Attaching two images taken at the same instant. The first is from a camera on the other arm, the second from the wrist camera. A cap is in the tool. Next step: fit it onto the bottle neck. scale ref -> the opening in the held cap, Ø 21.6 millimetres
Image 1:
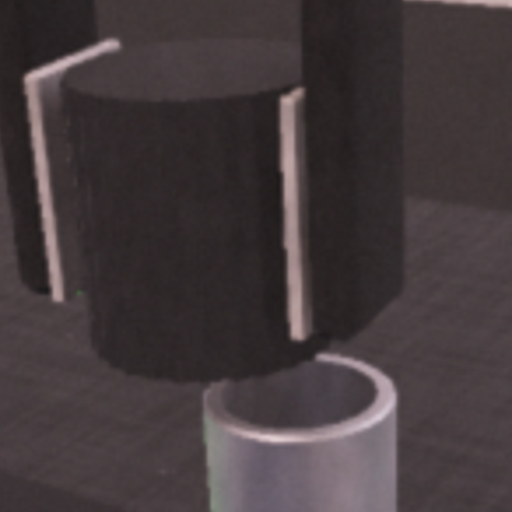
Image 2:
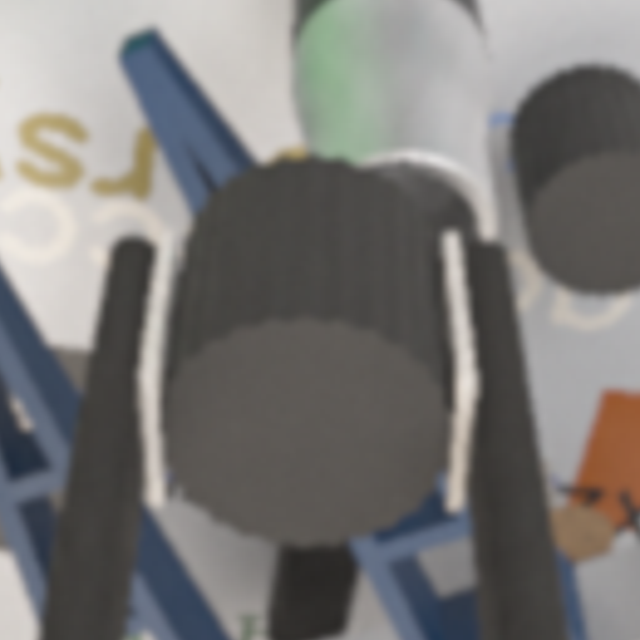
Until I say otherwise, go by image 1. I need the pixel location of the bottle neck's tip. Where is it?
(299, 392)
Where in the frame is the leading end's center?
(216, 331)
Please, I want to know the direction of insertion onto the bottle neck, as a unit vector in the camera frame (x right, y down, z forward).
[0.04, 0.88, 0.47]
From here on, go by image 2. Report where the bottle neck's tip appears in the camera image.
(402, 238)
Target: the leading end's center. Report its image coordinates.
(310, 265)
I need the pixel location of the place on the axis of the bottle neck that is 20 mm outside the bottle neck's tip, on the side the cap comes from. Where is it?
(410, 354)
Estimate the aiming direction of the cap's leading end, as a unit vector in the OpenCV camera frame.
[0.03, -0.44, 0.90]
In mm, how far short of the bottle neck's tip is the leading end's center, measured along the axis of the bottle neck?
5 mm
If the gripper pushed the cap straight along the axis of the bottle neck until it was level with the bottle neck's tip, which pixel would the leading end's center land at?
(311, 235)
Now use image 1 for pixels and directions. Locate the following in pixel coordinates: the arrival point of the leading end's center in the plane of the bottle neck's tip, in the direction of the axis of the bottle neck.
(219, 377)
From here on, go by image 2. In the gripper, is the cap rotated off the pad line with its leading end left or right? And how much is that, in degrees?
Right, 1 degree
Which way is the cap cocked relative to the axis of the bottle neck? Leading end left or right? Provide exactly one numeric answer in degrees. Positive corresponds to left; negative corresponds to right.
-1
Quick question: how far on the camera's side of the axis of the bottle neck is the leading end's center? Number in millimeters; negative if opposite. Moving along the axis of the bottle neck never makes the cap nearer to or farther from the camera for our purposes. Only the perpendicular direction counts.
1
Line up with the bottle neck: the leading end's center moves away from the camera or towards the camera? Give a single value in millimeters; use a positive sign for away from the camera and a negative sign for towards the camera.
1
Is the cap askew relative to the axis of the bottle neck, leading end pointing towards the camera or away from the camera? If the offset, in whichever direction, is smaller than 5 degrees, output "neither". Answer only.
neither
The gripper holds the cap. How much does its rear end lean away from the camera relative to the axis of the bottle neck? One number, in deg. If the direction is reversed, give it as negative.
-1
